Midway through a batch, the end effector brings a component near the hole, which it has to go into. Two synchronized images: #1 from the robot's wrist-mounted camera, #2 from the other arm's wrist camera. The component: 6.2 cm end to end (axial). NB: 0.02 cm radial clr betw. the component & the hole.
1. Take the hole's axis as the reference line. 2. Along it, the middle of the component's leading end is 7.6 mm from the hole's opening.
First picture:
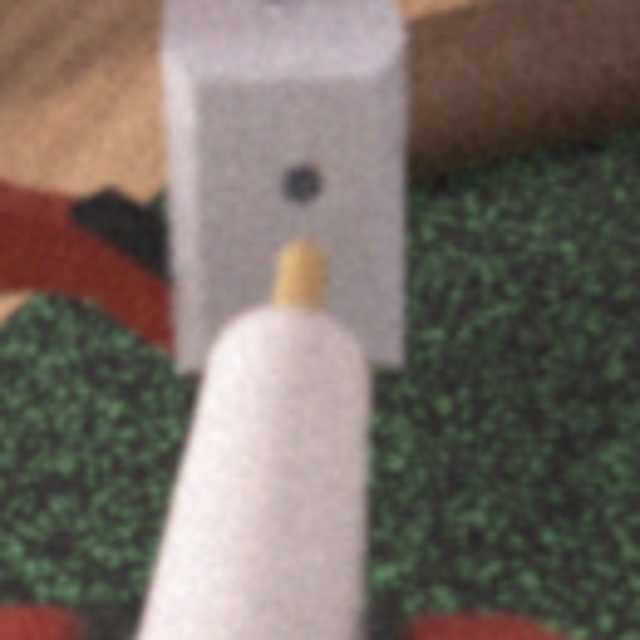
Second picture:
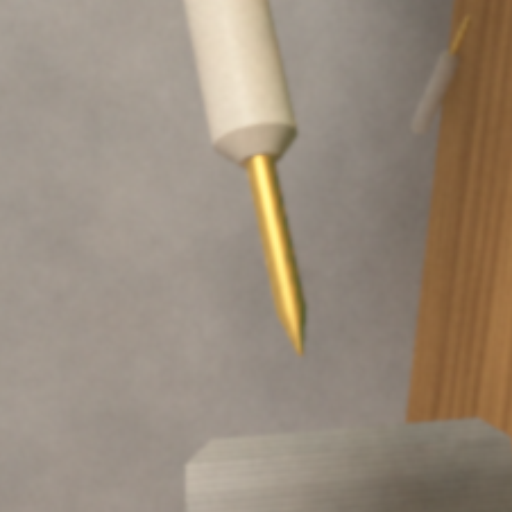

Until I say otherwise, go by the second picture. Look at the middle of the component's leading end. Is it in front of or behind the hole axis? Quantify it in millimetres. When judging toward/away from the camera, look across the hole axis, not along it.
In front, 0.1 mm

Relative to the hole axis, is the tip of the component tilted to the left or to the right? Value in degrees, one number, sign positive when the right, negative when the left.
7

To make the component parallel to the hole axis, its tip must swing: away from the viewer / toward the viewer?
Toward

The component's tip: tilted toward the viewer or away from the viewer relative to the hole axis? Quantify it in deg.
Away, 6 degrees
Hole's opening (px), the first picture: (304, 186)
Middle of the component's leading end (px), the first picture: (309, 240)
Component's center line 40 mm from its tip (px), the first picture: (259, 590)
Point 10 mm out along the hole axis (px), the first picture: (312, 259)
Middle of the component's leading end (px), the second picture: (300, 355)
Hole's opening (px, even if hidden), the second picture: (307, 440)
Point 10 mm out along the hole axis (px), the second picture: (299, 329)
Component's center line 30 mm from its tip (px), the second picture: (236, 50)
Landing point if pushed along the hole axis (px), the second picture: (307, 440)
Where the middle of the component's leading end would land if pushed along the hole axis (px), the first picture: (303, 186)

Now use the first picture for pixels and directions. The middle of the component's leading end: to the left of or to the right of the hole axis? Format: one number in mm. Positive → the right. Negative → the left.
-0.1
